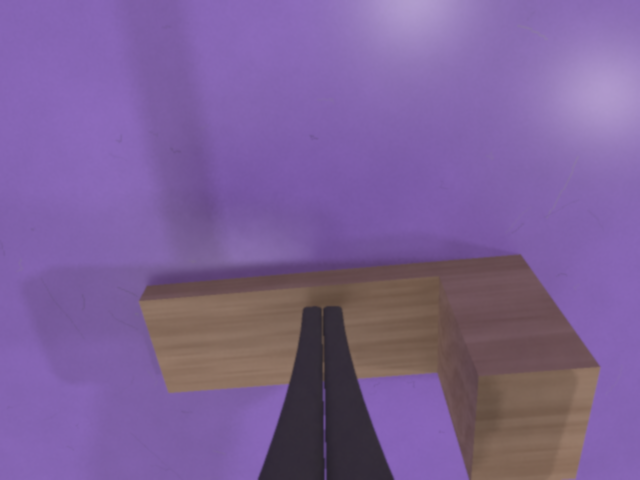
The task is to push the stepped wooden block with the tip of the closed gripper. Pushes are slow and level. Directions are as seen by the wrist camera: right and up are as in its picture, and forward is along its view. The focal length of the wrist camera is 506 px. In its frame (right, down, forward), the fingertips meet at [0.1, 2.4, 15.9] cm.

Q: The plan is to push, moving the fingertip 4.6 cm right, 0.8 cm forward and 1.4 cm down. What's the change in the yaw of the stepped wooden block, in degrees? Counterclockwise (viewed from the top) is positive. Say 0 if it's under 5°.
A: 0

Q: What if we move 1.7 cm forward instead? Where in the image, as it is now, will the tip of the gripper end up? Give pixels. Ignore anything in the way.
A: [323, 309]

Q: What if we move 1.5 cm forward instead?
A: [322, 309]

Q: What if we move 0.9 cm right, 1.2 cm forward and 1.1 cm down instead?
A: [348, 344]
